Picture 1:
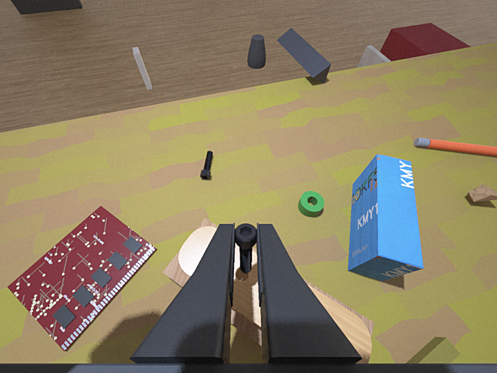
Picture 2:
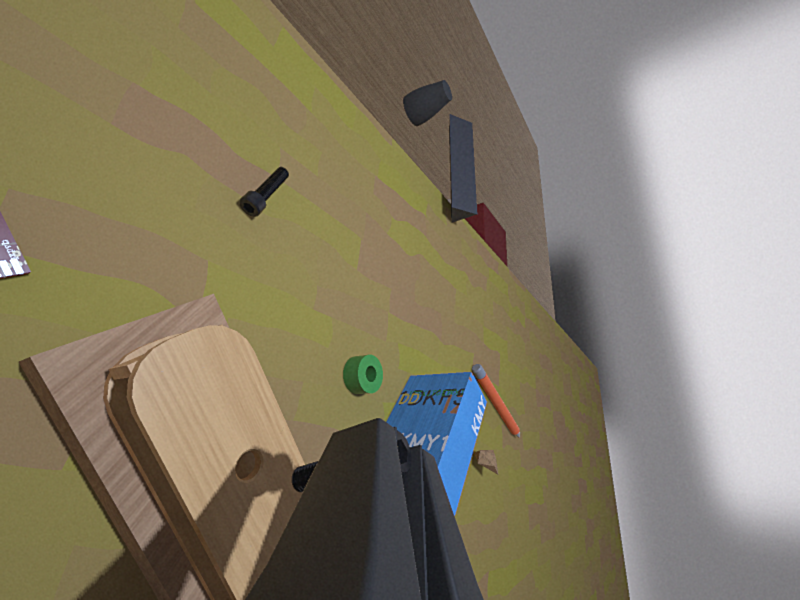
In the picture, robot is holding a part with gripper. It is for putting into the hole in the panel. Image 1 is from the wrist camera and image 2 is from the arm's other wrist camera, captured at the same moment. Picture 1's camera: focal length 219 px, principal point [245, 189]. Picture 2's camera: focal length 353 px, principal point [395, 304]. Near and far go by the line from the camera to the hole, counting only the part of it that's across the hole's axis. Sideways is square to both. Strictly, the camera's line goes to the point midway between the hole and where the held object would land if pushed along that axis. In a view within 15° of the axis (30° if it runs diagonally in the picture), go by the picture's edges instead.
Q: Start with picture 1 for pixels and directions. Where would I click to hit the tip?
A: [245, 268]

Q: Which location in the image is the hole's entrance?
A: [242, 274]

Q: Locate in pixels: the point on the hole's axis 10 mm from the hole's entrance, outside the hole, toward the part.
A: [242, 270]

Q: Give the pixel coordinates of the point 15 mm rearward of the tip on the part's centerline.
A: [245, 251]

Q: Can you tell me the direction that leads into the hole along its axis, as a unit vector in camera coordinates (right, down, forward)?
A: [-0.02, 0.52, 0.85]

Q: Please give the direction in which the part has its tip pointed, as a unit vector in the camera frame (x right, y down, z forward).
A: [0.00, 0.75, 0.66]

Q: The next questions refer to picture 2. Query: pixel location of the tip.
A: [299, 479]

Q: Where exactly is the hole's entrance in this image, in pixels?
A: [249, 465]

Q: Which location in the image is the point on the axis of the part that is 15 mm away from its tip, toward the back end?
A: [347, 466]

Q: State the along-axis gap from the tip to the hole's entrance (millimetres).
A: 20.1

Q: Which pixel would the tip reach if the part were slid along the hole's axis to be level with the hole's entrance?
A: [253, 470]

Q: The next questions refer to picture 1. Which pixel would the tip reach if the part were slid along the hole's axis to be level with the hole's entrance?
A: [245, 275]

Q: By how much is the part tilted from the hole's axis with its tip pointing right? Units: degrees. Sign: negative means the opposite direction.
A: 1

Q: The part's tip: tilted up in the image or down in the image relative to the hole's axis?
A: Down

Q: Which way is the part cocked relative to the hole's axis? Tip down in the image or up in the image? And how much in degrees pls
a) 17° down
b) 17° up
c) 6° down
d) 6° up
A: a

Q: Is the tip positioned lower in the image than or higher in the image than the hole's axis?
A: Lower

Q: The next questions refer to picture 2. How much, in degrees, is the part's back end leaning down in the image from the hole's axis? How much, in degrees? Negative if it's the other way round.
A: -17

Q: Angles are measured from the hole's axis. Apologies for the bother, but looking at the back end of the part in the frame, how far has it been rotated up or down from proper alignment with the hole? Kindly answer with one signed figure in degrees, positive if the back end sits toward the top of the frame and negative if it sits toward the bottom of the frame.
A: +17°
